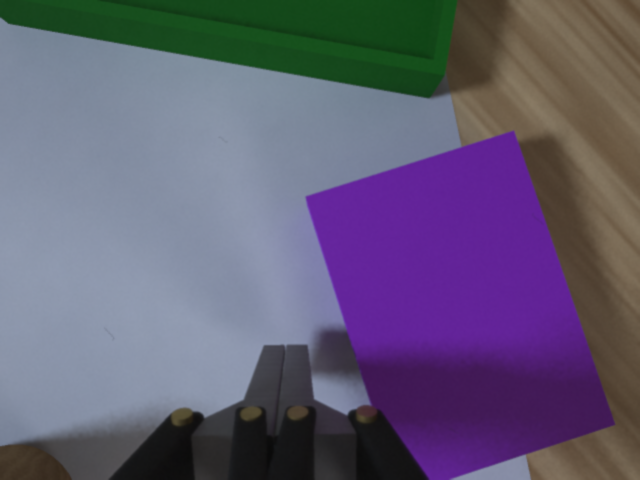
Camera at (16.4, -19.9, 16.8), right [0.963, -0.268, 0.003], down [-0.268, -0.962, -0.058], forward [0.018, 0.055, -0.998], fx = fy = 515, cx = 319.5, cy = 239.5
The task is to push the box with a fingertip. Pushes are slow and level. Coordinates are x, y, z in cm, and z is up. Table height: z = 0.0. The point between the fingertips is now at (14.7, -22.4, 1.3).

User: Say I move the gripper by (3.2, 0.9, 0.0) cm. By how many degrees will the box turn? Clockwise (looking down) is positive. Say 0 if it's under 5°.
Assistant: 12
